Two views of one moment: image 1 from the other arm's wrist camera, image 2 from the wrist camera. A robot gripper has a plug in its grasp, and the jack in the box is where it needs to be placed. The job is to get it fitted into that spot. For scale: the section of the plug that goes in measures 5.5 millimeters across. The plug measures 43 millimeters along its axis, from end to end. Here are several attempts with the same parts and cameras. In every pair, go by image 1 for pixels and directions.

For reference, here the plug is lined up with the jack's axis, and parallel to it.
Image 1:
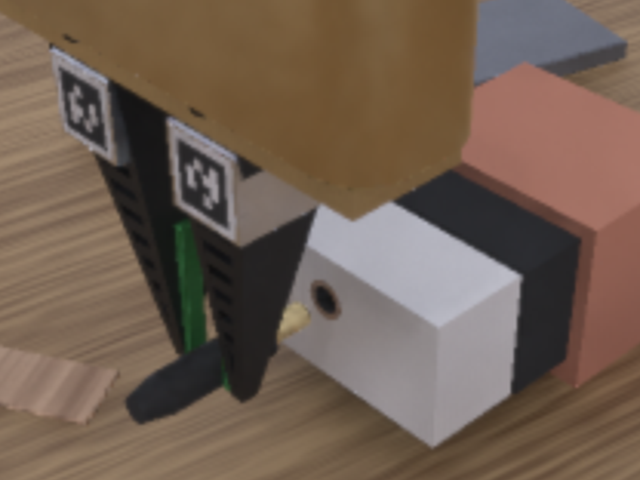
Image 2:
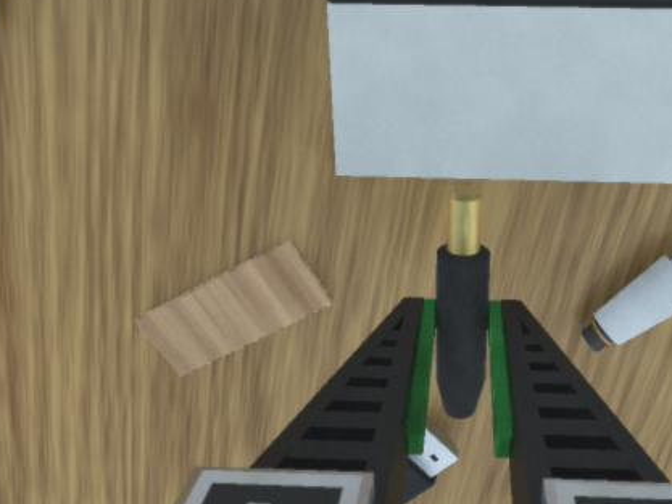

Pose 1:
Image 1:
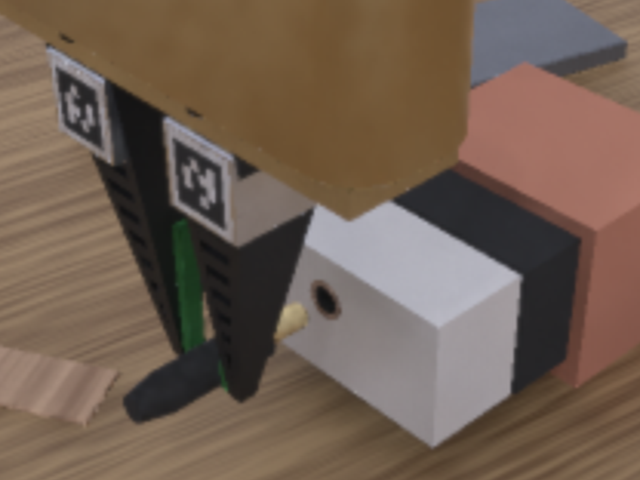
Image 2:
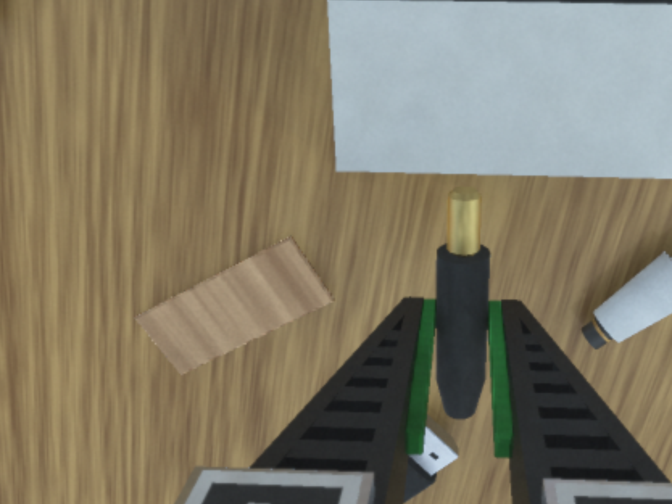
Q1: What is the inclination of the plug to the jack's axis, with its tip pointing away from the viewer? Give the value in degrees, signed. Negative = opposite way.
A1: 0
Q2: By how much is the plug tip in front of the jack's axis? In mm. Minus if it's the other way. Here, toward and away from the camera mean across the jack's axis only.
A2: 0.1
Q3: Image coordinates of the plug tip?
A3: (302, 312)
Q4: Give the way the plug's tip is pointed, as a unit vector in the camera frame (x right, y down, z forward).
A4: [0.75, -0.42, 0.52]
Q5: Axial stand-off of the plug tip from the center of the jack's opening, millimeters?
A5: 6.4 mm

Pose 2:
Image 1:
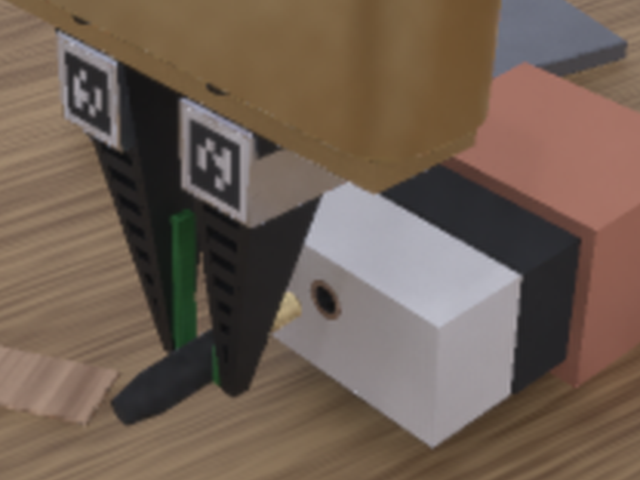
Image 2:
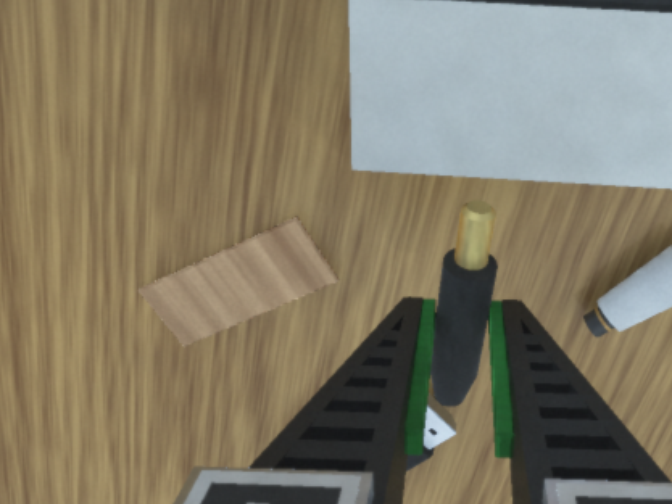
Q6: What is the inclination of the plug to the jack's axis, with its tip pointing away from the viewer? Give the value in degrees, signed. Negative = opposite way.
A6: -7
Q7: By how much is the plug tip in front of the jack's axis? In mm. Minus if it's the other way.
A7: 2.8
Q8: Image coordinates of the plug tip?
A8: (296, 302)
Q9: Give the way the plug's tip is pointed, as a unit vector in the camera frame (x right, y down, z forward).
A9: [0.78, -0.49, 0.40]
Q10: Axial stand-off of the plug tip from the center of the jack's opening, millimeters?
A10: 8.0 mm

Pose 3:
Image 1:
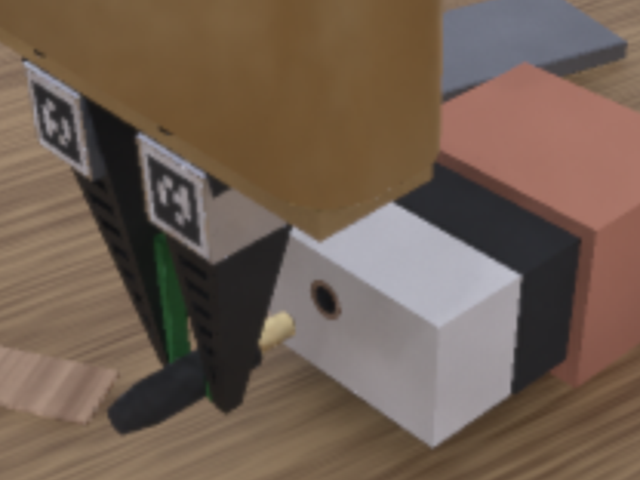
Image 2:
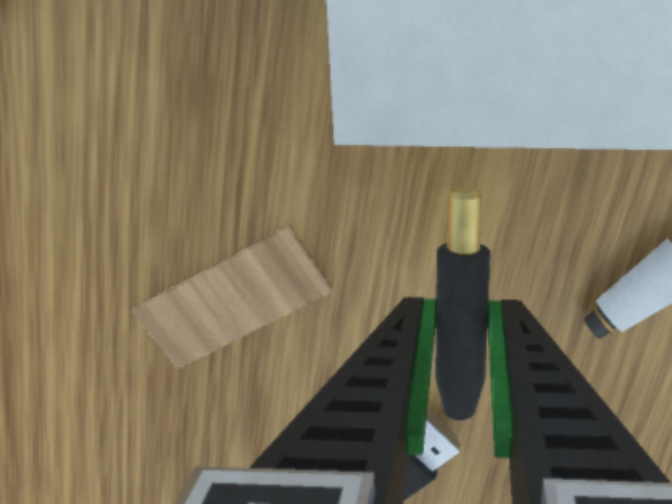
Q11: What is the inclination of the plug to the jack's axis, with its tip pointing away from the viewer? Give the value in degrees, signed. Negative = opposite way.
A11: 0
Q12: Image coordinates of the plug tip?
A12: (289, 322)
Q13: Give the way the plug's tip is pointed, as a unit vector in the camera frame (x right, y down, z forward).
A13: [0.75, -0.42, 0.50]
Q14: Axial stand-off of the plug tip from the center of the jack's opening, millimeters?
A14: 10.0 mm

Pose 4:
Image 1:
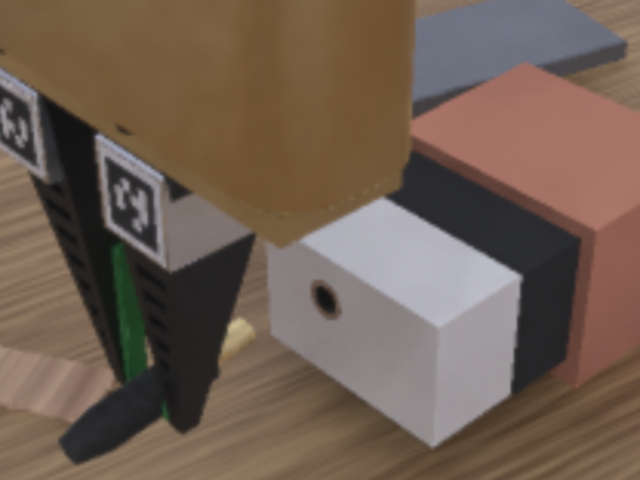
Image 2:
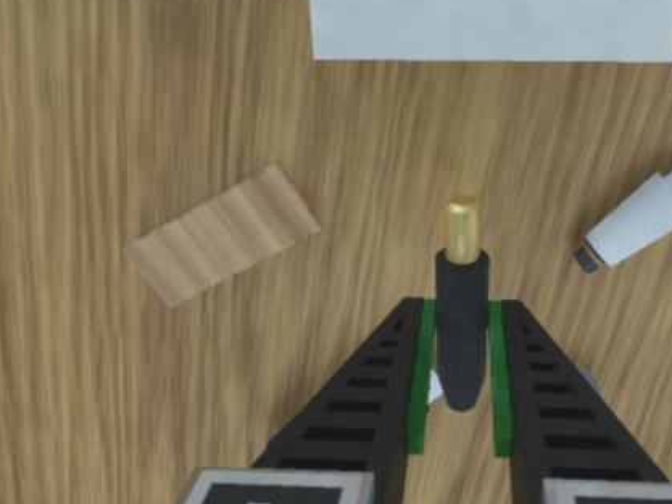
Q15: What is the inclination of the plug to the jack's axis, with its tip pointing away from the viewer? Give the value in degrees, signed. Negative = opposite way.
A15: -4
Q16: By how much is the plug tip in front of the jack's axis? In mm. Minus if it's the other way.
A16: 6.4
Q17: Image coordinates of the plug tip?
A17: (248, 328)
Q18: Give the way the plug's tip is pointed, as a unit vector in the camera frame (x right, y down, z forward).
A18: [0.74, -0.51, 0.44]
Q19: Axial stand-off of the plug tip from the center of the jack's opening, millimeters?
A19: 22.4 mm

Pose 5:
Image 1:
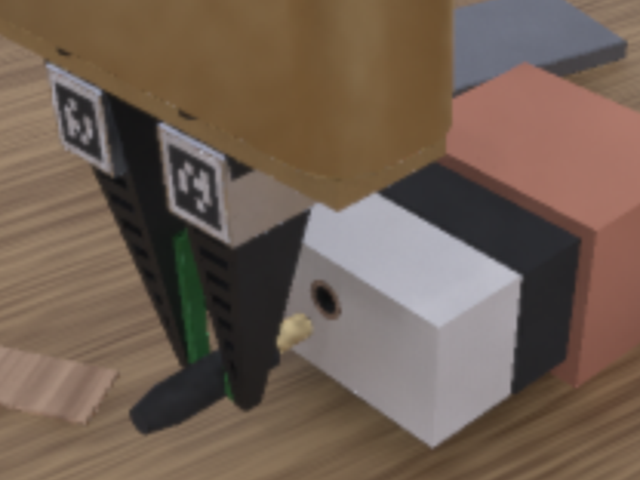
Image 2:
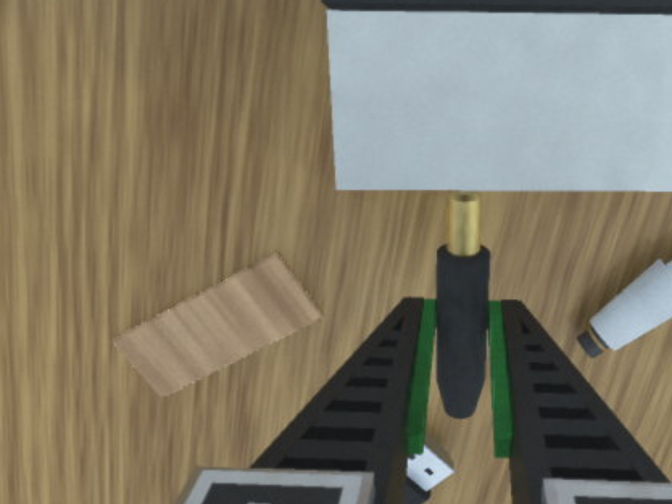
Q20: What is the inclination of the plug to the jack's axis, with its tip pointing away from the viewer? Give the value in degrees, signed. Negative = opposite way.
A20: 0
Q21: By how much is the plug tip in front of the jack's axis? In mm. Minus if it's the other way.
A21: -2.3
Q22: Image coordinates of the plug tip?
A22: (306, 323)
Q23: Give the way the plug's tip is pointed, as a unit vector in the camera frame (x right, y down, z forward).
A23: [0.75, -0.43, 0.51]
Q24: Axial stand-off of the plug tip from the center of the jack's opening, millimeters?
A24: 5.3 mm
